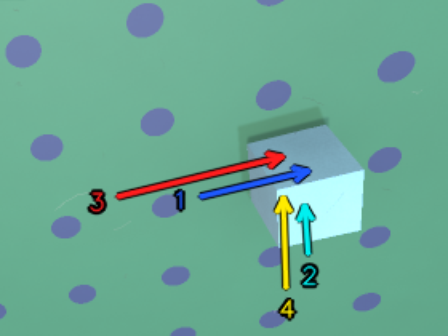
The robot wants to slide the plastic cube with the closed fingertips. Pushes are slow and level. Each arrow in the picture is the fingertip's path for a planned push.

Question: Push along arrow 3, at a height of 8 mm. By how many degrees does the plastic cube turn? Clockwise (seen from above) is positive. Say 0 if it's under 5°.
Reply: 17
